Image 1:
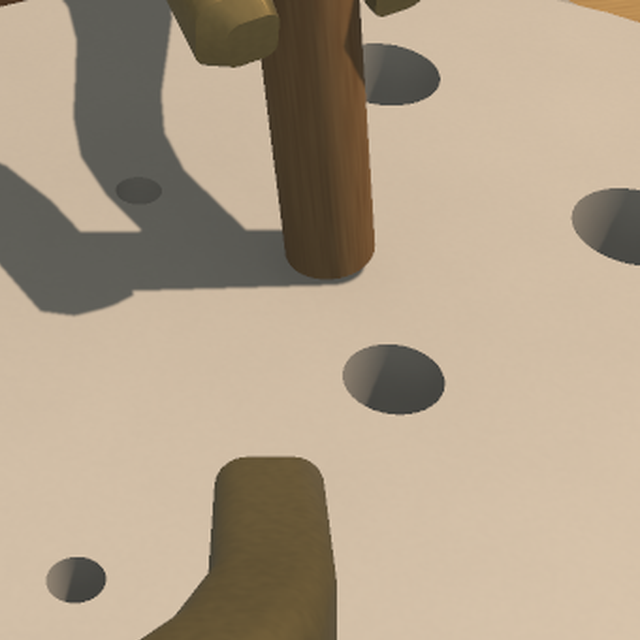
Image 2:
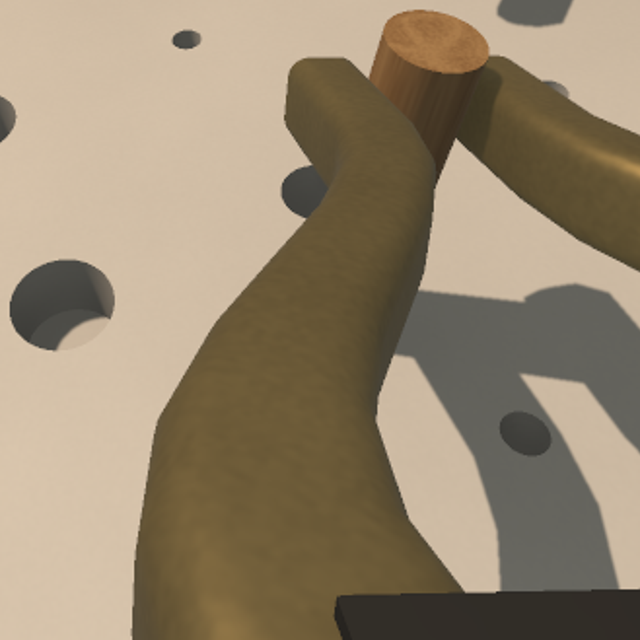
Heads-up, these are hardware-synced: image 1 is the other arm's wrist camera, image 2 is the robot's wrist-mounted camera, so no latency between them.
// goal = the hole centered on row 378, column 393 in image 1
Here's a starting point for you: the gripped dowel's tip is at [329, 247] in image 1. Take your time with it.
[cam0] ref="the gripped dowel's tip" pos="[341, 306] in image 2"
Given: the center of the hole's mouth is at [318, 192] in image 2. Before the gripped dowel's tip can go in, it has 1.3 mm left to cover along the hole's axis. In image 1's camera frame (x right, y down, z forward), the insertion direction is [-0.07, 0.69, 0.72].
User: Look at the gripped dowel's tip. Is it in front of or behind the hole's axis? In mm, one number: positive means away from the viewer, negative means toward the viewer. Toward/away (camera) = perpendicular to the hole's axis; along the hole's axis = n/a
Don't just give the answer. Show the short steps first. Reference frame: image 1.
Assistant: Image 1: tip at [329, 247], hole at [393, 378]
Image 2: tip at [341, 306], hole at [318, 192]
Let g be the gap along the axis, d the offset away from image 1's camera, and s the offset to the right in image 1
s ≈ -8.7 mm
In image 1 it looks 13.3 mm out along the axis: 0.74 g + 0.68 d + 0.03 s = 13.3
In image 2 it looks -14.5 mm out along the axis: 0.65 g - 0.73 d + 0.2 s = -14.5
Solving: g = 1.2 mm, d = 18.6 mm
=> 18.6

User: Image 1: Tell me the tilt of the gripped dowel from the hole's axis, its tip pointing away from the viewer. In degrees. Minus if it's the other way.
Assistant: 6

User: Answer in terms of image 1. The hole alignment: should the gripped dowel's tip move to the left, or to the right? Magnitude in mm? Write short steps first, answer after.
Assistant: Tip at [329, 247], hole at [393, 378]
Gap along the axis ≈ 1.3 mm
Pushed straight in, it lands at [328, 256]
Its miss has a component of 80.4 px to the left
Scale that way ≈ 9.28 px/mm
Offset = 80.4 / 9.28 = 8.7 mm
=> right, 8.7 mm

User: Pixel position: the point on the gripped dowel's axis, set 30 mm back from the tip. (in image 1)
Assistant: [308, 17]

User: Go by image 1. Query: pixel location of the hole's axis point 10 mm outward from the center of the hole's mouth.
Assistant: [405, 304]

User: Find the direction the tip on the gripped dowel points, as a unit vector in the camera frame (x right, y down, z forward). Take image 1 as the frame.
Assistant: [0.09, 0.63, 0.77]

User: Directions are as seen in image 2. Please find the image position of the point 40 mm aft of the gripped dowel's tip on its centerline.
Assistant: [424, 73]

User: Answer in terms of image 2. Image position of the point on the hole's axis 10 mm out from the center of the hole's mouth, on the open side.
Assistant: [319, 145]

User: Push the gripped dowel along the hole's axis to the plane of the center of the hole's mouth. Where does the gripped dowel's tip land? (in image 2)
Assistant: [340, 312]

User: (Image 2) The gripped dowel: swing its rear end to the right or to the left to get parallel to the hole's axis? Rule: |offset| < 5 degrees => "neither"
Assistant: left

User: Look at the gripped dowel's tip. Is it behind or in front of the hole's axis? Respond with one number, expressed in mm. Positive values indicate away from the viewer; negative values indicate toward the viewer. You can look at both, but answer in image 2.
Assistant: -20.2

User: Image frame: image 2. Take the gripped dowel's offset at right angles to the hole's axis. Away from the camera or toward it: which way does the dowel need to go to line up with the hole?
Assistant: away
